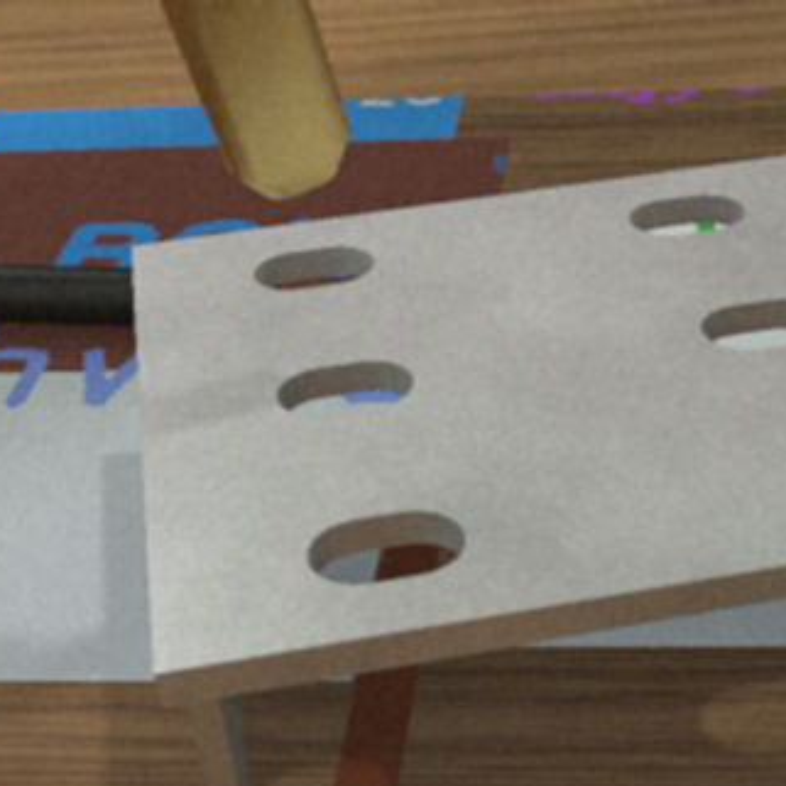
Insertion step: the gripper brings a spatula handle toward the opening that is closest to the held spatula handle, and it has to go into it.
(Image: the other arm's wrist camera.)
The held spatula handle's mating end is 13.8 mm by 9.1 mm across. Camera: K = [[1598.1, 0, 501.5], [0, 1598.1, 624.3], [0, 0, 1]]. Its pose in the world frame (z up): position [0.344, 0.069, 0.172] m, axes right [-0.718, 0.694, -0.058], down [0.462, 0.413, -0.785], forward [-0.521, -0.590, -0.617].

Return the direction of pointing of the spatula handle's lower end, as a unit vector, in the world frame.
[-0.26, -0.05, -0.97]
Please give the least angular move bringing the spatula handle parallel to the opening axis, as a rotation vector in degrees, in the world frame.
[3, -15, 0]
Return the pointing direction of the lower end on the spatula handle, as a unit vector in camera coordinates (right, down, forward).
[0.21, 0.62, 0.76]
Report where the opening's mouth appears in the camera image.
(345, 387)
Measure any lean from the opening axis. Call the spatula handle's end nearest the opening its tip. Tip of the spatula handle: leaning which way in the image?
Right
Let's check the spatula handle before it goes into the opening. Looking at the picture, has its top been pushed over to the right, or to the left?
Left
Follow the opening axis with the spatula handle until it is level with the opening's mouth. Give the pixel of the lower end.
(330, 390)
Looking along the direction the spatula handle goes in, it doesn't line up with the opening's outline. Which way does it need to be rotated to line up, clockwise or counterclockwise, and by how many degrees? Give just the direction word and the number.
clockwise 10.2
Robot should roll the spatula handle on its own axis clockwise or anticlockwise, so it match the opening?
clockwise
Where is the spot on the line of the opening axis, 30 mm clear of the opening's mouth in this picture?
(311, 140)
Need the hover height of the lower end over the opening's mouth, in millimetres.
26.1
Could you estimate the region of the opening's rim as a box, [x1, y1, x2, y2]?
[276, 360, 413, 416]
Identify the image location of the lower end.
(300, 178)
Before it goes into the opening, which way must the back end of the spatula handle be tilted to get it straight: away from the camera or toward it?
The back end must be tilted 10.9° away from the camera.
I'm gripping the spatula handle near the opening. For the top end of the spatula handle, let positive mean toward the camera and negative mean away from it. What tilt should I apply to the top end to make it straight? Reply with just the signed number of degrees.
-10.9
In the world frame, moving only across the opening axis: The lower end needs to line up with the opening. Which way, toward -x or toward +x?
-x
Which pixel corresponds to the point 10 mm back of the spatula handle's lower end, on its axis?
(270, 96)
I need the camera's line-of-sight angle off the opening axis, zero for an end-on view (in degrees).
60.8
